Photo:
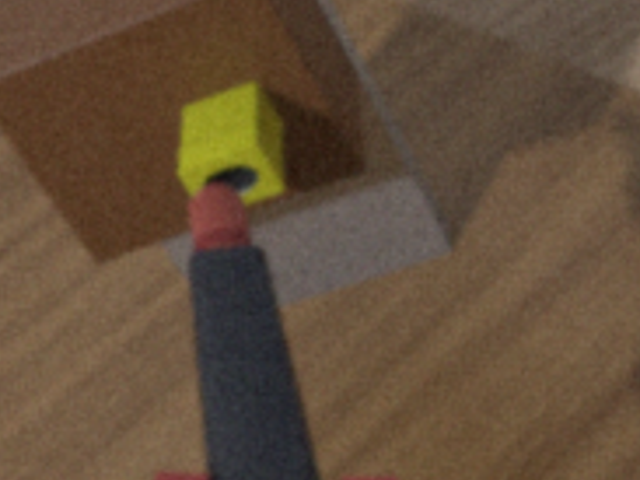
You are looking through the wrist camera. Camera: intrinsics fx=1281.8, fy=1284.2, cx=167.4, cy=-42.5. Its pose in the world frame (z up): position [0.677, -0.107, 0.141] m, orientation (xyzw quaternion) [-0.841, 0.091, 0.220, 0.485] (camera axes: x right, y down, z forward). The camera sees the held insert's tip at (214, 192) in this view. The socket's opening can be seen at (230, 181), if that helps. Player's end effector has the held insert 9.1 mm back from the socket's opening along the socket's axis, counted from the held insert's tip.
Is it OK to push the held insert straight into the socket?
No. Swing the held insert's rear end 8 deg left, pivoting on its leading end. Roll it 24 deg counterclockwise, as seen from its rear end. Shift the held insert 1.8 mm right and 6.2 mm to the far side. Then push it straight in.
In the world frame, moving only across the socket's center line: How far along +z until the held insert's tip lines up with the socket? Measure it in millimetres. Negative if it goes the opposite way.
-6.4
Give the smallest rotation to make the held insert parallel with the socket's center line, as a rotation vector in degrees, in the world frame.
[-2, 0, -8]
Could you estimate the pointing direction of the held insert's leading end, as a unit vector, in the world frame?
[-0.14, 0.99, 0.03]
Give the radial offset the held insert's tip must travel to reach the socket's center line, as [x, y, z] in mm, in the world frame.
[-1.3, 0.0, -6.4]
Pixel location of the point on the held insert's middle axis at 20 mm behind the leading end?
(237, 328)
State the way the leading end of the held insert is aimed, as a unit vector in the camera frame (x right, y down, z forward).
[-0.08, -0.48, 0.87]
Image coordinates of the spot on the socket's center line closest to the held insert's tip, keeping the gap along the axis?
(229, 236)
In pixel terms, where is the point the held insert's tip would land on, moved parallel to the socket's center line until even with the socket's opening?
(216, 139)
